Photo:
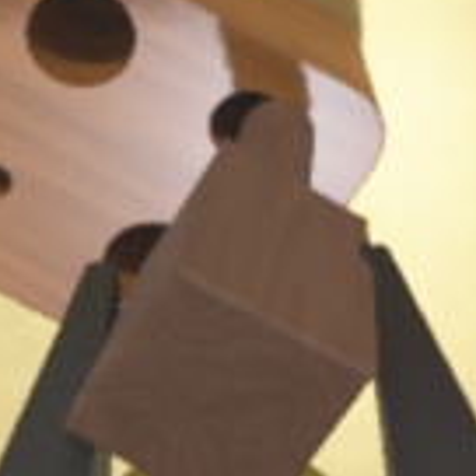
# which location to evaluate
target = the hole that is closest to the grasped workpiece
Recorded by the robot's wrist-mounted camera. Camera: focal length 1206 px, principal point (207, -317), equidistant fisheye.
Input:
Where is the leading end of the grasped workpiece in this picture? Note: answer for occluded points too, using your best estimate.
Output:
(278, 133)
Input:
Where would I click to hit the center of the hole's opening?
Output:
(247, 126)
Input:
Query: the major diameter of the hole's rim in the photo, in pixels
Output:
79 px
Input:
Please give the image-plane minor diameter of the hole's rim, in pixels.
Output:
71 px
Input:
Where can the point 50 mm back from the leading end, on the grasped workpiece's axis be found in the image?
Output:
(253, 248)
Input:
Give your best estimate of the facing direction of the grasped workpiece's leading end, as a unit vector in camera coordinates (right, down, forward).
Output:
[0.11, 0.12, 0.99]
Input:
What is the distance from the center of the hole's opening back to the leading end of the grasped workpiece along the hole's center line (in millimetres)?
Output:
4.3 mm
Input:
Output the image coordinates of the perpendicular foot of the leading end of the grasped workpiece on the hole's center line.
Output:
(247, 137)
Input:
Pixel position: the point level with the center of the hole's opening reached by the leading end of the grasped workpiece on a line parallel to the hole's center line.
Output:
(278, 122)
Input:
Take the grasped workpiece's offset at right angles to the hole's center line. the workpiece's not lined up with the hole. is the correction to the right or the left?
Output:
to the left
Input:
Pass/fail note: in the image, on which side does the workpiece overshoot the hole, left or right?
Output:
Right
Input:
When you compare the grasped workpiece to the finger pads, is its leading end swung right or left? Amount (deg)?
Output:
right, 4 degrees
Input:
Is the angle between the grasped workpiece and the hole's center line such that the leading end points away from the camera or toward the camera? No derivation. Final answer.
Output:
away
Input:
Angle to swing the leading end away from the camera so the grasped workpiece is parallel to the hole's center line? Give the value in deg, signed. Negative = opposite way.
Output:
-9
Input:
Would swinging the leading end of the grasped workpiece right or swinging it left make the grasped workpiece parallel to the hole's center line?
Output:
left
